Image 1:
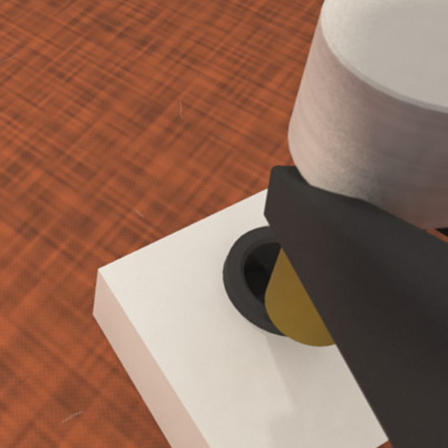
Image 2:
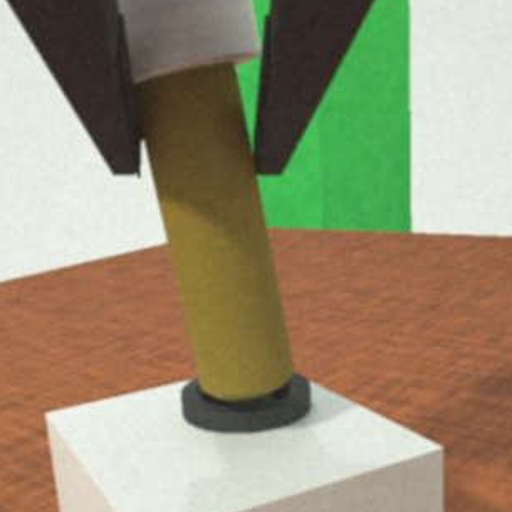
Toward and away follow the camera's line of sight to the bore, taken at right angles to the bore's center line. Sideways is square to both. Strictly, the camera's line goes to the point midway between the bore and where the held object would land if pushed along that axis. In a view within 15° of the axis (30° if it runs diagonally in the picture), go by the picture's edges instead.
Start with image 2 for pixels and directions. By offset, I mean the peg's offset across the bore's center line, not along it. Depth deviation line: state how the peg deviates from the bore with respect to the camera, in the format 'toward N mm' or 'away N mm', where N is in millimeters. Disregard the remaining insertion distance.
toward 13 mm
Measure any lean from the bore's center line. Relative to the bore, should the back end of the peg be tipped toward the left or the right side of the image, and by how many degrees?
Toward the right side, 8 degrees
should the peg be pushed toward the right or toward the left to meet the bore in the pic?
toward the left
